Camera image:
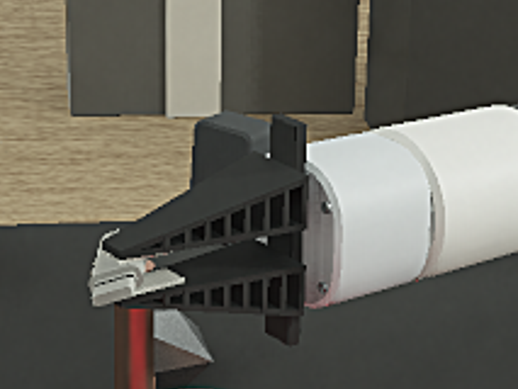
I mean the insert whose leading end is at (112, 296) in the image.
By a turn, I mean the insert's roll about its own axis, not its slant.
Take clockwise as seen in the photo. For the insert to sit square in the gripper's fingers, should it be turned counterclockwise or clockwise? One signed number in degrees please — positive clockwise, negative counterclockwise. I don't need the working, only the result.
19
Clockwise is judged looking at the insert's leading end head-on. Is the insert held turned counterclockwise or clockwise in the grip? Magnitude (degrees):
counterclockwise, 19°
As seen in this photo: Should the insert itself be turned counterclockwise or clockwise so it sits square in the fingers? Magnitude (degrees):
clockwise, 19°
